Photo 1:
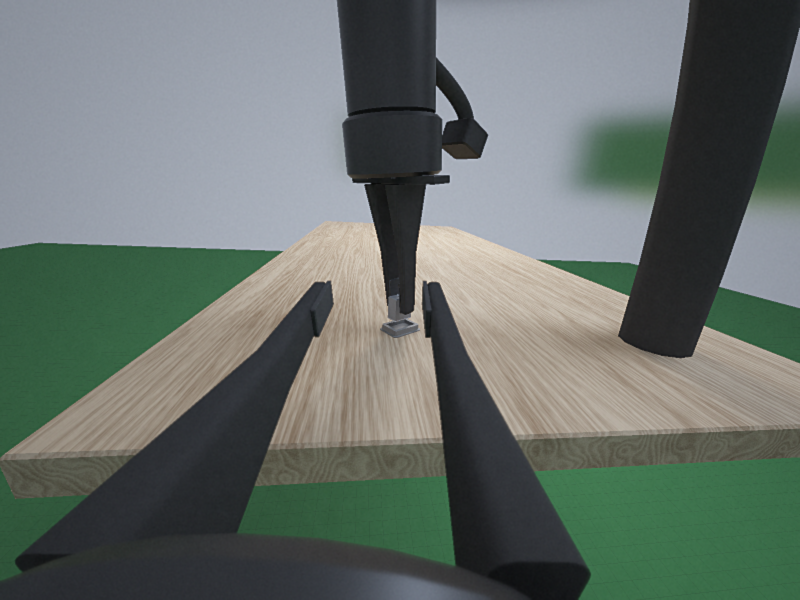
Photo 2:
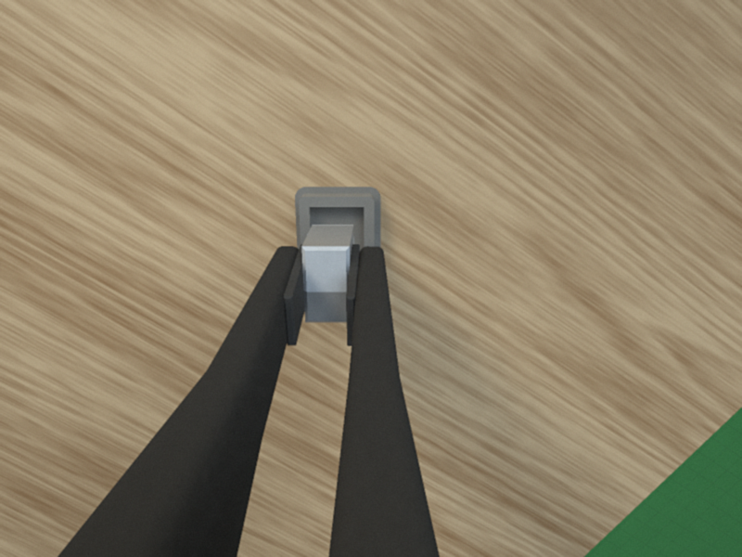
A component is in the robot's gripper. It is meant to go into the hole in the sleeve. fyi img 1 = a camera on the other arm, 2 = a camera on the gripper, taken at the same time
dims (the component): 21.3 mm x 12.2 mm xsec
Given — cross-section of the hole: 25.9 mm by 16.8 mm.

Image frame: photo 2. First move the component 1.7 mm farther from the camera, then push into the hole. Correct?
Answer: No. That move goes the wrong way. Move the component 1.7 mm closer to the camera. Then push it straight in.
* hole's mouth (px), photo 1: (400, 324)
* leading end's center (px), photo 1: (399, 318)
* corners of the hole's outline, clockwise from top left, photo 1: (385, 324), (404, 318), (415, 324), (396, 329)
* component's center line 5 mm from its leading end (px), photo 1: (399, 313)
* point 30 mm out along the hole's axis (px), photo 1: (402, 296)
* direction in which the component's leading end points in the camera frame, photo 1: [-0.05, 0.94, 0.32]
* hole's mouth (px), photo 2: (337, 247)
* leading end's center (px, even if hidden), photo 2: (333, 258)
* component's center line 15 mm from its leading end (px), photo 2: (329, 274)
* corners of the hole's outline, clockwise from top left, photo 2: (309, 206), (363, 206), (364, 286), (312, 286)
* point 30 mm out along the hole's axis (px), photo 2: (329, 279)
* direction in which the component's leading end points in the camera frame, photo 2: [0.01, -0.33, 0.94]
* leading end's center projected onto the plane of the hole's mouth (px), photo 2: (335, 252)
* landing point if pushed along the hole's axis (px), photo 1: (398, 324)
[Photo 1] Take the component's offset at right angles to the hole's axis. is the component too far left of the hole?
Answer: yes
